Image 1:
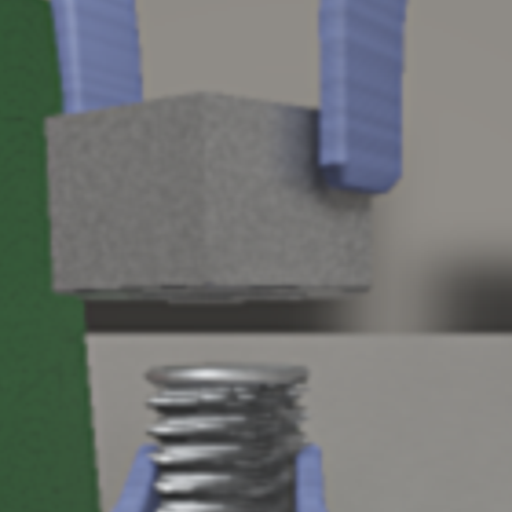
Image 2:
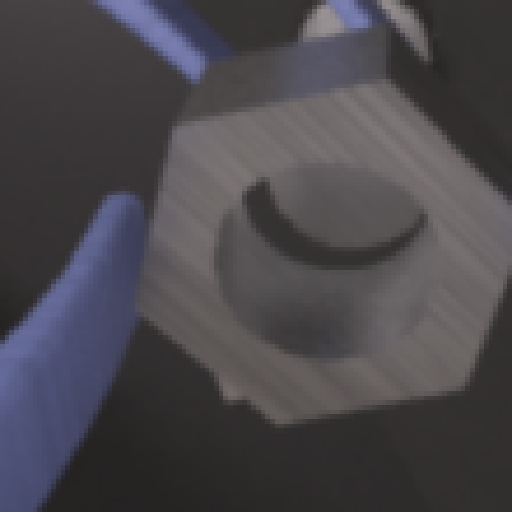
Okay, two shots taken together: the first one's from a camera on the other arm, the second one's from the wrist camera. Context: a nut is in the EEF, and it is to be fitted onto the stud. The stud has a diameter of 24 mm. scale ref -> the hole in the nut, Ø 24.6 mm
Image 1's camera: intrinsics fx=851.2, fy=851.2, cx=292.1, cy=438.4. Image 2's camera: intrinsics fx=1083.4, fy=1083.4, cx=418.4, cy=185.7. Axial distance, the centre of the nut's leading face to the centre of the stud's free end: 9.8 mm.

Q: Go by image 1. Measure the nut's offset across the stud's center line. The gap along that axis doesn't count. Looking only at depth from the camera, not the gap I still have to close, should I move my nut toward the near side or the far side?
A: Toward the far side.

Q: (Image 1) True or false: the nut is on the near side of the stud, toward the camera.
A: True

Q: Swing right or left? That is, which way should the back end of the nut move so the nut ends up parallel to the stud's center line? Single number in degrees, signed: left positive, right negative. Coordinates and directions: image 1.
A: 0.0

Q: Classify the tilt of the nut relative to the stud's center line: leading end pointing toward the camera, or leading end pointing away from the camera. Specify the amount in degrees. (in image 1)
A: 0.0°

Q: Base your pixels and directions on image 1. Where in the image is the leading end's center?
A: (217, 295)

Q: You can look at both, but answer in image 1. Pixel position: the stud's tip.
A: (227, 367)

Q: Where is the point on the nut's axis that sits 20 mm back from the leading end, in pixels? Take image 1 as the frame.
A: (214, 141)

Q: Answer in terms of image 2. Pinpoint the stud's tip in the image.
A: (353, 175)

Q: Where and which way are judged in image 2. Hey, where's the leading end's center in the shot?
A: (337, 185)

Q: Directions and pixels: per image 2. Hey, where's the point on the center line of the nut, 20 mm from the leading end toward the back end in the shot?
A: (328, 263)

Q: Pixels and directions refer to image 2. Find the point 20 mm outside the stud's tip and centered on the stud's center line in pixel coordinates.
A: (346, 245)

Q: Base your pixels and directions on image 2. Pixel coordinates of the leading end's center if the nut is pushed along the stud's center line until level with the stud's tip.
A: (341, 154)

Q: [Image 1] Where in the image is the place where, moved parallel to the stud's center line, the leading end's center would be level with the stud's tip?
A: (219, 368)
